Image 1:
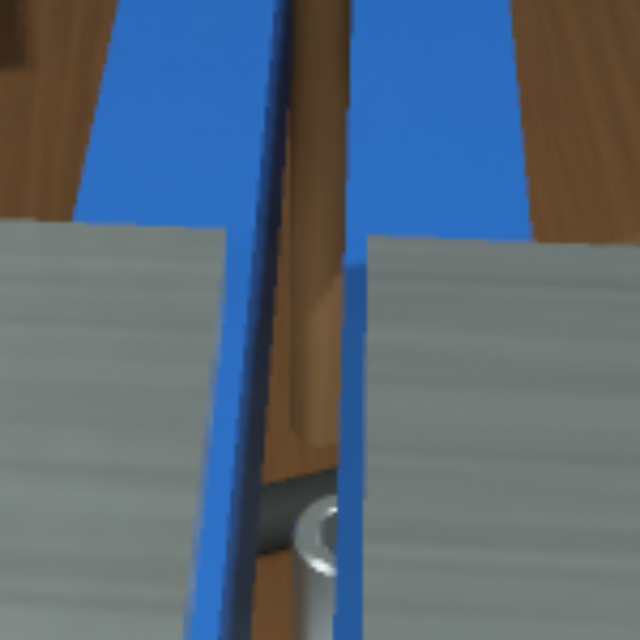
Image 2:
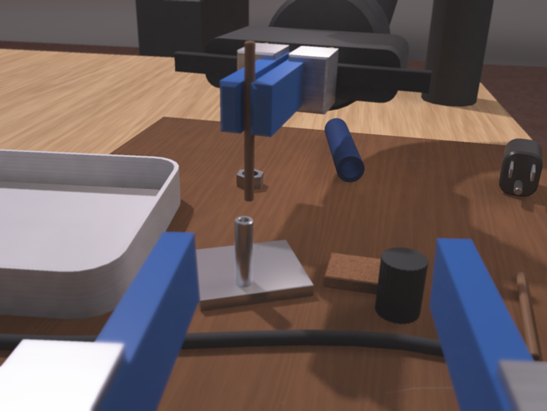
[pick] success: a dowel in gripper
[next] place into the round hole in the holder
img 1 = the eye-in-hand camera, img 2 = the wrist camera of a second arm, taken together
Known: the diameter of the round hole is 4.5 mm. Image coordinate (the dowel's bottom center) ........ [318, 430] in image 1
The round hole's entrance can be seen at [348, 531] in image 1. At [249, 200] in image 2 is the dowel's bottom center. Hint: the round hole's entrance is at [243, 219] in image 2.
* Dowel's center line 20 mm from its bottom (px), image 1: [321, 201]
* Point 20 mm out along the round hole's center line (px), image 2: [243, 175]
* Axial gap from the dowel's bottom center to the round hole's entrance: 9.4 mm
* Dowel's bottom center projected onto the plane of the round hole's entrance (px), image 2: [248, 220]
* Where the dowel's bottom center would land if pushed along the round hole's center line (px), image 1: [317, 530]

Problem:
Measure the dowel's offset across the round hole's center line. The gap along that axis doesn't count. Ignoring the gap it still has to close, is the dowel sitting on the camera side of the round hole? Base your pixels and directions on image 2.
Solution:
Yes

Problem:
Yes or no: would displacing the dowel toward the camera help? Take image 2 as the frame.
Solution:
No
